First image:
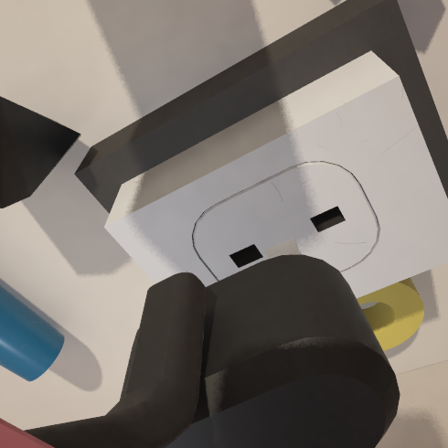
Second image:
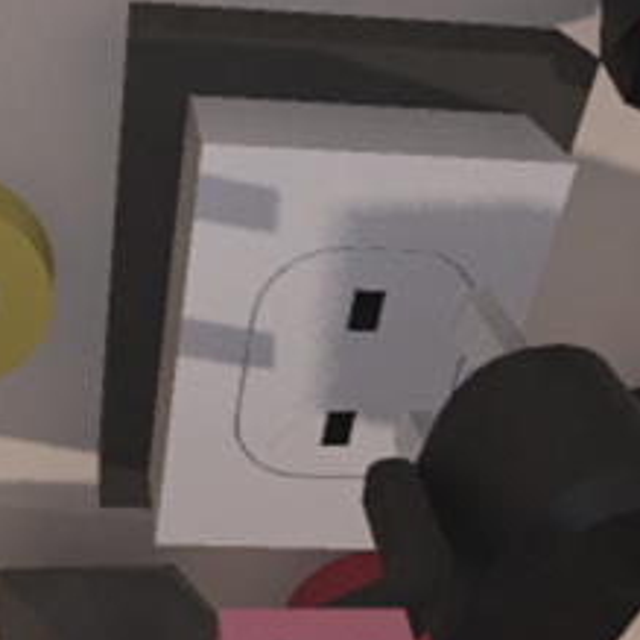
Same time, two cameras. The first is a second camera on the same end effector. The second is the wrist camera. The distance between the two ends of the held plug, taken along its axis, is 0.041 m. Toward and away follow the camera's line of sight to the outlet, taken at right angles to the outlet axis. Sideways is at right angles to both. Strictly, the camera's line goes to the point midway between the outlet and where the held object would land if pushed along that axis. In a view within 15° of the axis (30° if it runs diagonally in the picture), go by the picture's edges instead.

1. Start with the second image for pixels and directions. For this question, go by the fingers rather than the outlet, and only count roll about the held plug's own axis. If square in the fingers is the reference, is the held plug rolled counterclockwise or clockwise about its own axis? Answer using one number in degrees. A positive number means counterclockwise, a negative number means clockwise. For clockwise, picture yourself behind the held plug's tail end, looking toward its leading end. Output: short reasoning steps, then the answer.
Across its leading end, its midline runs from (423, 366) to (449, 367)
Square in the fingers, that would run from (422, 368) to (449, 365)
So it's rolled about 9° clockwise
So: -9
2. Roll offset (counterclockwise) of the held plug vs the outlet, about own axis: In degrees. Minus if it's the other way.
-4
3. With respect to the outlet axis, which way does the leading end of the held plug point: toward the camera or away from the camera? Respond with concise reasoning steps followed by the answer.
Leading end at (436, 367)
30 mm back along its center line: (532, 531)
If it were straight, that would be at (512, 510)
The difference has a component of 30.7 px away from the camera
At about 5.98 px/mm, that's 30.7 / 5.98 = 5.1 mm
Its tail end leans asin(5.1 / 30) = 10° that way, so its leading end points toward the camera
So: toward
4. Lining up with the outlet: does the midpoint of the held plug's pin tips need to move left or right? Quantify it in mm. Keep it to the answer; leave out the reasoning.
11.4 mm left
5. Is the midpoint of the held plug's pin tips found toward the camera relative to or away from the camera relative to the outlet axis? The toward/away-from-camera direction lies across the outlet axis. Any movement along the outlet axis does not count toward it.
toward
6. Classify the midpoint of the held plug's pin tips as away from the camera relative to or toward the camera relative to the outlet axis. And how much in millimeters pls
4.4 mm toward
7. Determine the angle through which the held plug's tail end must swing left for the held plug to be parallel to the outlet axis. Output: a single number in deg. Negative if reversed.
2
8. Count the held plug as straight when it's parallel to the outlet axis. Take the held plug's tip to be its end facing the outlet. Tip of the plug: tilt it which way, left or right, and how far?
2° to the right
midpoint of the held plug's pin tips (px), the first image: (236, 271)
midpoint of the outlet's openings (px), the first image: (286, 238)
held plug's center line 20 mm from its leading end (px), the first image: (243, 335)
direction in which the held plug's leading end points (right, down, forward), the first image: [-0.06, -0.34, 0.94]
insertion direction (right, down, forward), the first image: [-0.02, -0.50, 0.87]
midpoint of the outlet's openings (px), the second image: (351, 372)
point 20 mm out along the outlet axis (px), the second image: (383, 452)
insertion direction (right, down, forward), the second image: [-0.04, -0.57, 0.82]
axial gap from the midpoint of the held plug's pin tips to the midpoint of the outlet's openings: 12.9 mm
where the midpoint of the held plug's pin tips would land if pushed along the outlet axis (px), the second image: (411, 319)
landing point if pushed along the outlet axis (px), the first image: (235, 234)
